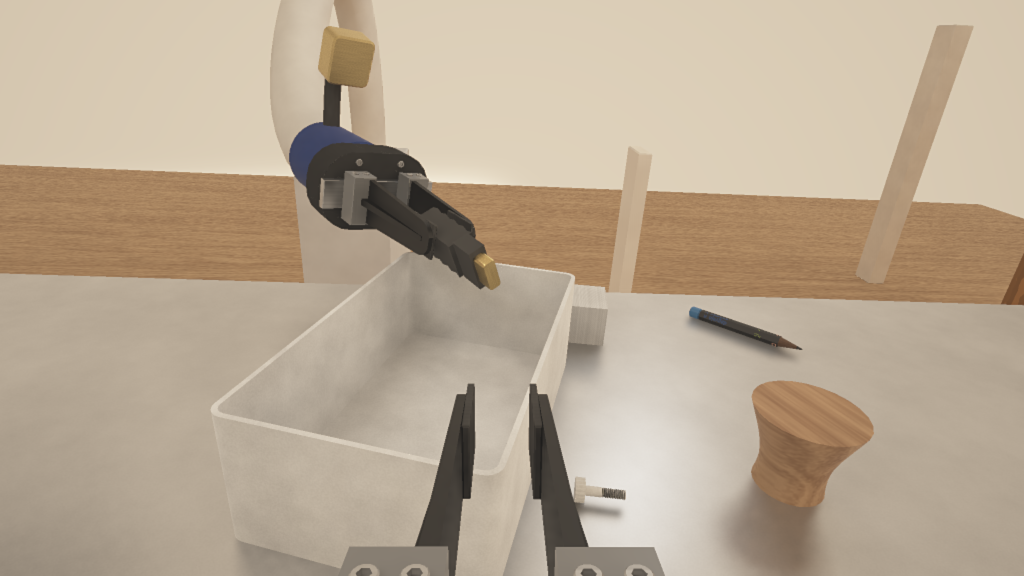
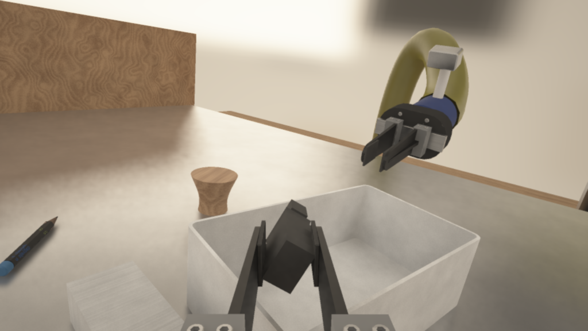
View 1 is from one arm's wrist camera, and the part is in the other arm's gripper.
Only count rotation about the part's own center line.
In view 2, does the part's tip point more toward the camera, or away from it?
away

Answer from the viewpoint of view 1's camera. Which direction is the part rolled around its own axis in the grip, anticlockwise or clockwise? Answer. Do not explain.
anticlockwise

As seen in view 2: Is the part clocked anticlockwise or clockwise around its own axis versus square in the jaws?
clockwise

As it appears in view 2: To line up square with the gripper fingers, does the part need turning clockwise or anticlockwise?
anticlockwise

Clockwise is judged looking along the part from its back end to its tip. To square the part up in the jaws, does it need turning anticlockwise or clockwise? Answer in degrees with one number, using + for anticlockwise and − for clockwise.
31
